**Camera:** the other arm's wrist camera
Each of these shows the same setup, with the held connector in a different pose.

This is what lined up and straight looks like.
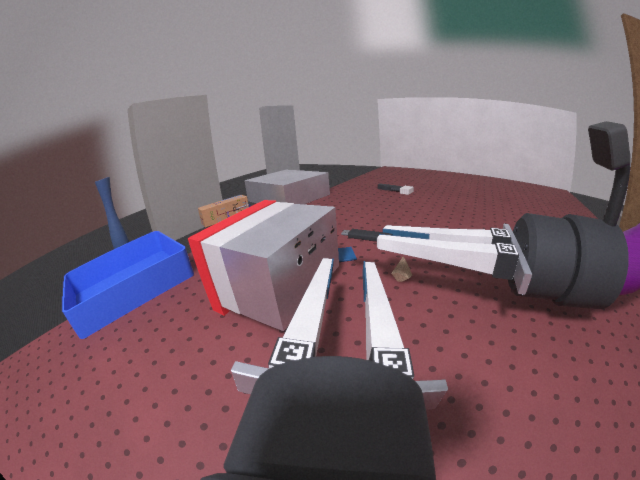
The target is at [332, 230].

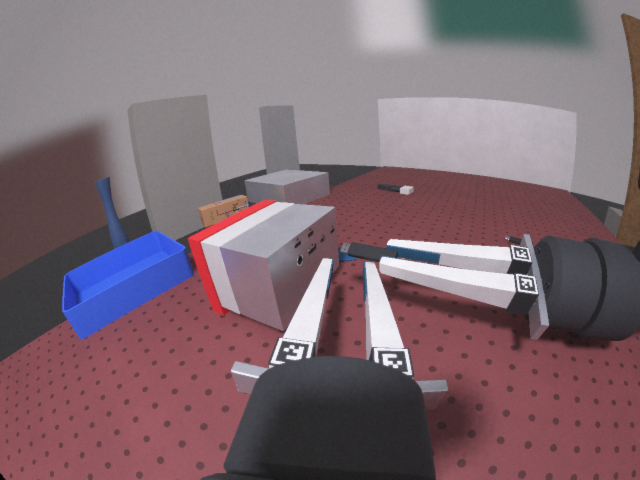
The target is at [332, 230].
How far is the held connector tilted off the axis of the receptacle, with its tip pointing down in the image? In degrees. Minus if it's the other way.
-2
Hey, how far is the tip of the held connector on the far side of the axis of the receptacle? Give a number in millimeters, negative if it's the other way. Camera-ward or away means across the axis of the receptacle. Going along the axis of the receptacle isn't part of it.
-23.8
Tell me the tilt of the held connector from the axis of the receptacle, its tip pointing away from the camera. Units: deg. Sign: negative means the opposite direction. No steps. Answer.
5
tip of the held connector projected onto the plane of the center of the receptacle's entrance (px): [318, 243]

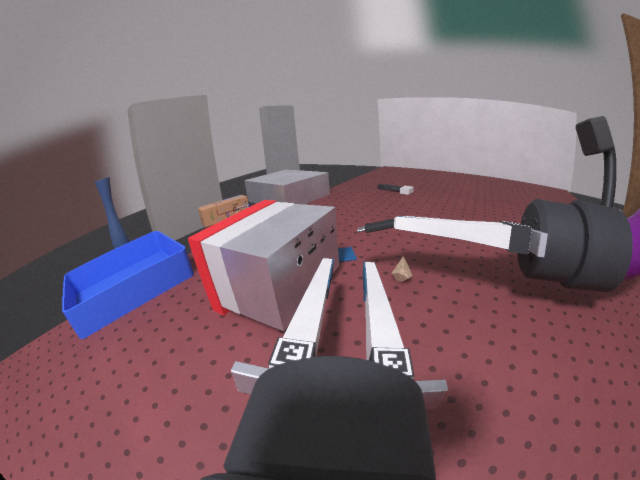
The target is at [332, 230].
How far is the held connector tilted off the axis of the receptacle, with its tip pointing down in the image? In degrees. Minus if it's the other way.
18
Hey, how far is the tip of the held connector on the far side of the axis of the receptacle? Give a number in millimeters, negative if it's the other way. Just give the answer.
0.6
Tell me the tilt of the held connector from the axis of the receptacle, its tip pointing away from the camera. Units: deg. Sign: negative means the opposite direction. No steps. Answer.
-11
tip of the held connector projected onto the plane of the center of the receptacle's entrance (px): [333, 227]
